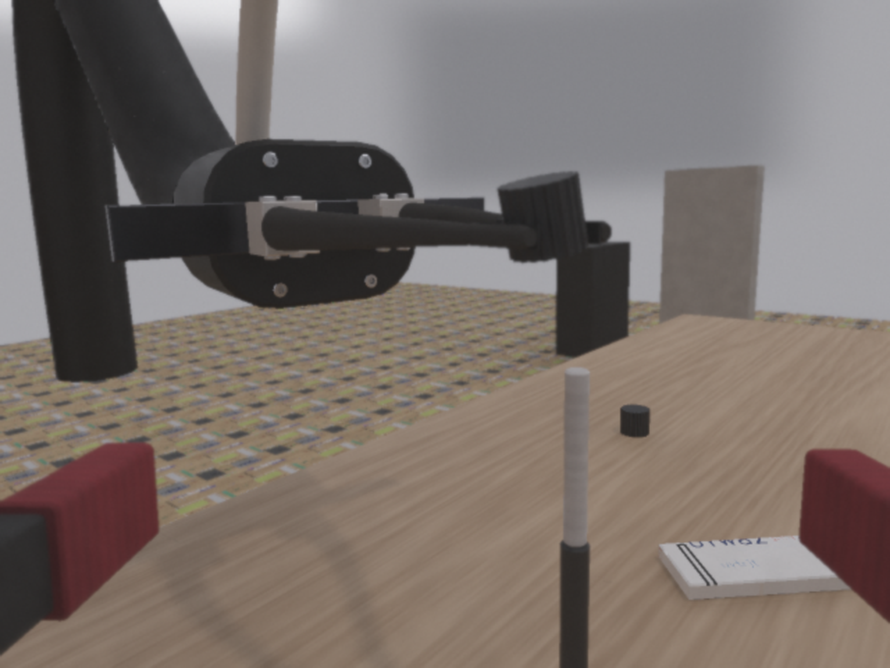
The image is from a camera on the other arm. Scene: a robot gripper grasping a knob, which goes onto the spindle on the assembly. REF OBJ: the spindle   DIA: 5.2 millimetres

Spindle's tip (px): (576, 369)
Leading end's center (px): (548, 251)
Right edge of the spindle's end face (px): (587, 369)
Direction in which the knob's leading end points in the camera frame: [0.20, 0.93, 0.31]
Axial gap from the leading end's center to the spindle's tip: 25.1 mm
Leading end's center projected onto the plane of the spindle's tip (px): (548, 372)
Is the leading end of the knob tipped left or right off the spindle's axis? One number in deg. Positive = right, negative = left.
9
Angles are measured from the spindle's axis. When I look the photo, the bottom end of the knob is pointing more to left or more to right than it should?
right
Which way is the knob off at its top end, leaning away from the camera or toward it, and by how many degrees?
Toward the camera, 9°
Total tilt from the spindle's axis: 13°
